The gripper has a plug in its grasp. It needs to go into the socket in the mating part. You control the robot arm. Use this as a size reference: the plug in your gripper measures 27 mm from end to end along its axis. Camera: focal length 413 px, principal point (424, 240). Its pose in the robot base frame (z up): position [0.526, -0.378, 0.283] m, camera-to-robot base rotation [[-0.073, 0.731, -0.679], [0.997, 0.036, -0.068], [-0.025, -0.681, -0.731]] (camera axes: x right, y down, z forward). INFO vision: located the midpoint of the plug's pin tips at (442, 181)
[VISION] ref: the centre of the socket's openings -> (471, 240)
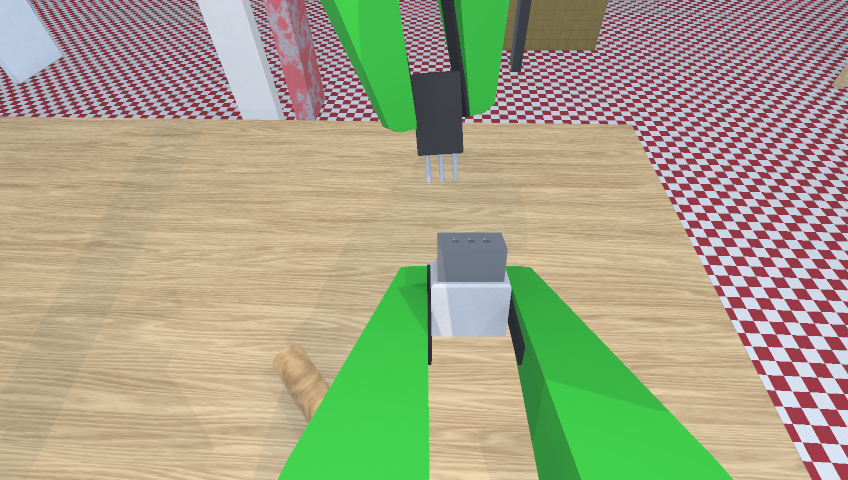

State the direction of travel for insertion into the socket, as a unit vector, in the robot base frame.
[0.33, 0.00, -0.94]
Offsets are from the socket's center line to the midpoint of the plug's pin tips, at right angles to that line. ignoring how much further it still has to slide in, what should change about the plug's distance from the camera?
make it closer
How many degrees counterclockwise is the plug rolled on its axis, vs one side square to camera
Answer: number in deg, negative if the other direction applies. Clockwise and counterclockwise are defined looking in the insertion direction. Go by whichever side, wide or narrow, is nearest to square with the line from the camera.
-1
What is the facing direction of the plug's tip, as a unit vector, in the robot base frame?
[0.37, 0.08, -0.93]
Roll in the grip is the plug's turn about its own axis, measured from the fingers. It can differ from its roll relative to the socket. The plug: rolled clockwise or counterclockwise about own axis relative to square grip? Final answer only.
Clockwise
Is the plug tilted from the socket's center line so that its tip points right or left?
Right
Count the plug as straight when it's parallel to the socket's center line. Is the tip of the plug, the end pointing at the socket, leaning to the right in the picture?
Yes
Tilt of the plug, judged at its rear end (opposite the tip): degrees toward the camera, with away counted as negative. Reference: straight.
-3°
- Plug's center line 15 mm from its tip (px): (438, 122)
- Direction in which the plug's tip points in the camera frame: [0.08, 0.90, 0.42]
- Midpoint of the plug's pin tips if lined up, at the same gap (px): (472, 211)
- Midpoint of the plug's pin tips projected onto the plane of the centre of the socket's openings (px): (441, 206)
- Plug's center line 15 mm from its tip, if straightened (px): (443, 123)
